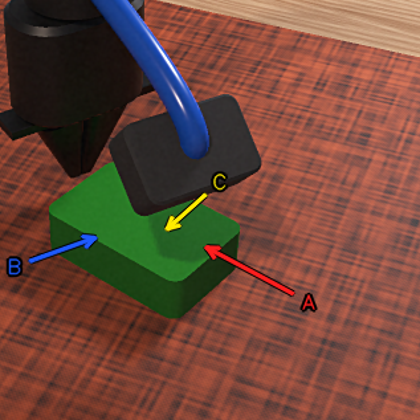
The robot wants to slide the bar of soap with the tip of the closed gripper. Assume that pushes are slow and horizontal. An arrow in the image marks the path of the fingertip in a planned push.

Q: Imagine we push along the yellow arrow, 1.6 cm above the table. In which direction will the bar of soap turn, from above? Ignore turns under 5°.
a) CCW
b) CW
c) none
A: b
